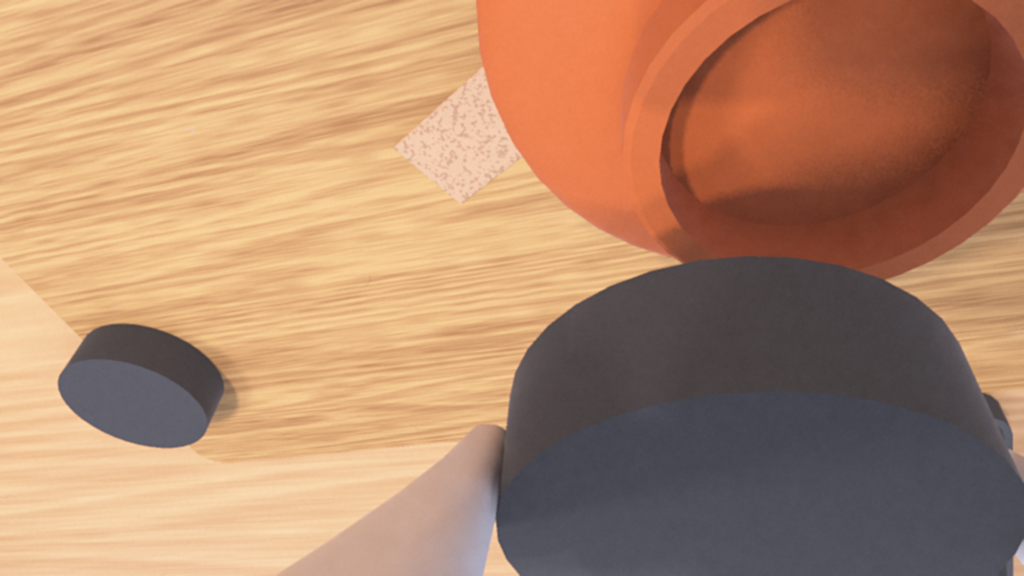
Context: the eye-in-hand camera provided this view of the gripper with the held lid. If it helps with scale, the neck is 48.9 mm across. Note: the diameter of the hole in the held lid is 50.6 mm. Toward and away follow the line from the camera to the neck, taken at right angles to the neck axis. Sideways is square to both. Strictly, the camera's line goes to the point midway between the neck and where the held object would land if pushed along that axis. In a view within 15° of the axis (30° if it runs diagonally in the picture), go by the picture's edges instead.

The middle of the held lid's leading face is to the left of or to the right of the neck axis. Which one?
left
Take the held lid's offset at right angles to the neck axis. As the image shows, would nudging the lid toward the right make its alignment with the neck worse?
No
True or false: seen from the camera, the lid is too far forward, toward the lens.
False
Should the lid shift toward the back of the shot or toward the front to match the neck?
Toward the front
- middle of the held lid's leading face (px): (725, 416)
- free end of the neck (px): (832, 152)
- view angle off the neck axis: 37 degrees
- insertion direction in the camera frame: [0.09, -0.70, 0.71]
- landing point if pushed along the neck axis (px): (708, 301)
